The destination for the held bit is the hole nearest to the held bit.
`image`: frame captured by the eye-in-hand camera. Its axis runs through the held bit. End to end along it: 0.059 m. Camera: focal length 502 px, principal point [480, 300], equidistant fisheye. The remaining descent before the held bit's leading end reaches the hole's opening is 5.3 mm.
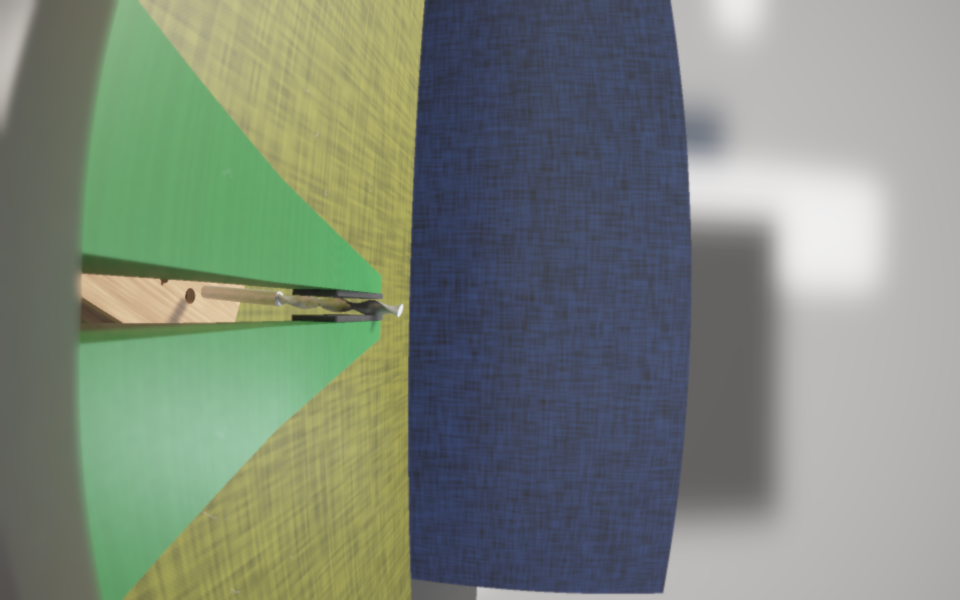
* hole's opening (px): [190, 296]
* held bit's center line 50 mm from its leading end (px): [364, 307]
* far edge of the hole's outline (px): [195, 296]
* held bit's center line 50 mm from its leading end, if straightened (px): [369, 294]
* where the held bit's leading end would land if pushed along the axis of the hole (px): [190, 291]
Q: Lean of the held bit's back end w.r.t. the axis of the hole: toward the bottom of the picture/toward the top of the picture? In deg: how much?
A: down, 3.4°
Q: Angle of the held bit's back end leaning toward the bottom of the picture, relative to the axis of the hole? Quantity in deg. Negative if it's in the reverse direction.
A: 3.4
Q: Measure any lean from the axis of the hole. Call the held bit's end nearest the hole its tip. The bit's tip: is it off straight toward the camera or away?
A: Away, by 2.6°.
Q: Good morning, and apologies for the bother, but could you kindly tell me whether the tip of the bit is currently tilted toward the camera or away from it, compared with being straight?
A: Away
